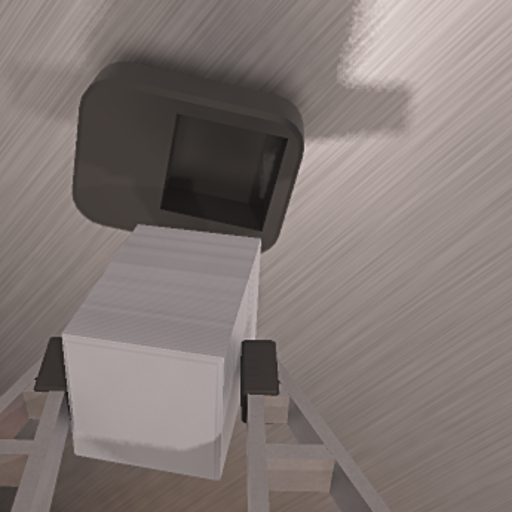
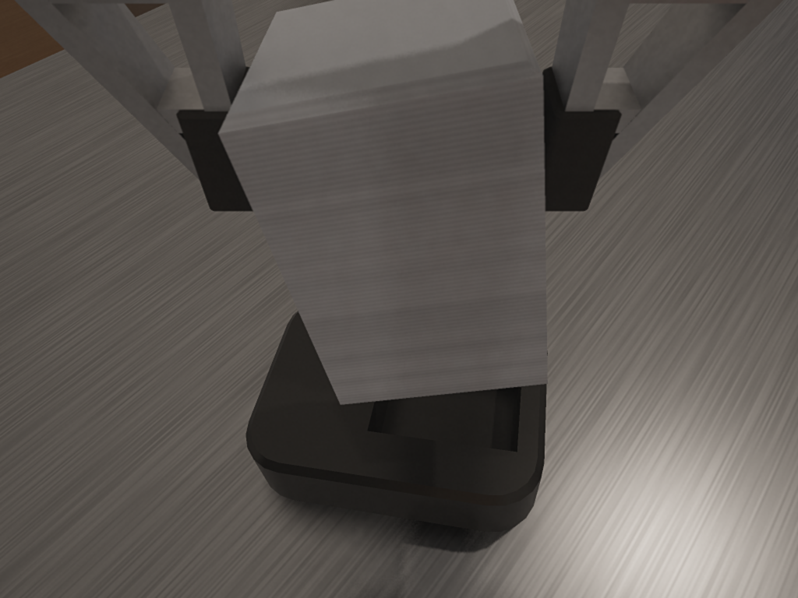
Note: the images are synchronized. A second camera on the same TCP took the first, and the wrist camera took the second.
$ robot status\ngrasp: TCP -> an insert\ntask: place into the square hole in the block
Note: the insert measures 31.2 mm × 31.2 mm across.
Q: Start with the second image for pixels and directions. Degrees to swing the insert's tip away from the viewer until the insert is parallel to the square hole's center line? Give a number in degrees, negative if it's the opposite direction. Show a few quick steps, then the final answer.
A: Tip at [438, 323]
30 mm back along its center line: [407, 173]
If it were straight, that would be at [433, 181]
The difference has a component of 11.2 px away from the viewer
At about 4.7 px/mm, that's 11.2 / 4.7 = 2.4 mm
Its rear end leans asin(2.4 / 30) = 5° that way, so its tip points toward the viewer
Answer: 5

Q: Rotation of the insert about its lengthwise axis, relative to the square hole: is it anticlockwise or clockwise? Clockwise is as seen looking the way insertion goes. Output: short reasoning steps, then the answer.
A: Across its tip, its midline runs from [356, 333] to [524, 313]
Matched to the square hole, that would run from [358, 321] to [525, 325]
So it's rolled about 11° anticlockwise
Answer: anticlockwise

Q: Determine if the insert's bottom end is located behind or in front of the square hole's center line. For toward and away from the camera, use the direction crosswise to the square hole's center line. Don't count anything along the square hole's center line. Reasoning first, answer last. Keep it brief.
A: The second image: tip at [438, 323], square hole at [450, 377]
The first image: tip at [199, 282], square hole at [221, 175]
Let g be the gap along the axis, d the offset away from the second image's camera, and s the offset to the right in the second image
s ≈ -2.0 mm
In the second image it looks 9.2 mm out along the axis: 0.54 g + 0.84 d + 0.01 s = 9.2
In the first image it looks 28.3 mm out along the axis: 0.47 g - 0.88 d - 0.11 s = 28.3
Solving: g = 36.4 mm, d = -12.4 mm
Answer: in front

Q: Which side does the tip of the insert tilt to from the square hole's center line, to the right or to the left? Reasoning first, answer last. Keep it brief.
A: Tip at [438, 323]
30 mm back along its center line: [407, 173]
If it were straight, that would be at [433, 181]
The difference has a component of 26.2 px to the left
At about 7.55 px/mm, that's 26.2 / 7.55 = 3.5 mm
Its rear end leans asin(3.5 / 30) = 7° that way, so its tip points to the right
Answer: right

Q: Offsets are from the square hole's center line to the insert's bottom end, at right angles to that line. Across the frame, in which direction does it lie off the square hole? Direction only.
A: left

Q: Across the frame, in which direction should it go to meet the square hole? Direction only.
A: right

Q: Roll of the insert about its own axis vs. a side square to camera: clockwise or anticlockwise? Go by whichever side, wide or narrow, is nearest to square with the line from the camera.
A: clockwise
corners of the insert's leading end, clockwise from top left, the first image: [144, 226], [256, 240], [251, 335], [147, 320]
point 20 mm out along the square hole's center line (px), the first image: [214, 209]
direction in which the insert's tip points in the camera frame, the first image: [0.20, -0.44, 0.87]
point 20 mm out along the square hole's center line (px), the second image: [449, 324]
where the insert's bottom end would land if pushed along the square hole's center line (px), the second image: [442, 426]
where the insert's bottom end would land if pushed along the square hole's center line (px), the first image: [213, 210]
